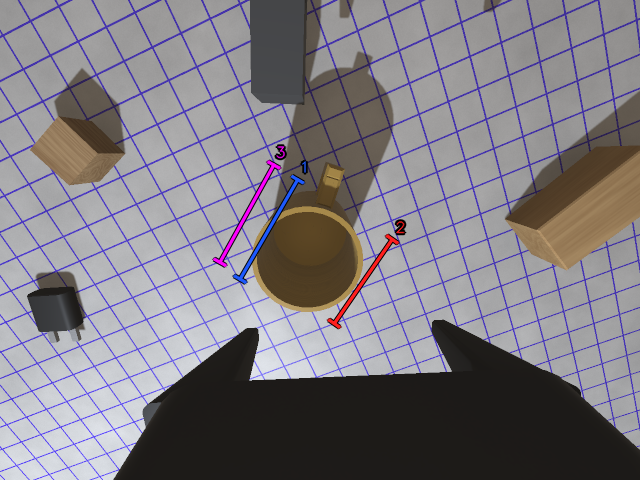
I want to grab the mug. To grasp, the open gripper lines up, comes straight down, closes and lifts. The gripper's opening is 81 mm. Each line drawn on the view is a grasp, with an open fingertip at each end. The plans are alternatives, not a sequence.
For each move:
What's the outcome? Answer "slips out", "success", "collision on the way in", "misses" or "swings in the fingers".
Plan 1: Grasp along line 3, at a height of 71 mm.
misses
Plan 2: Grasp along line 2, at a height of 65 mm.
misses
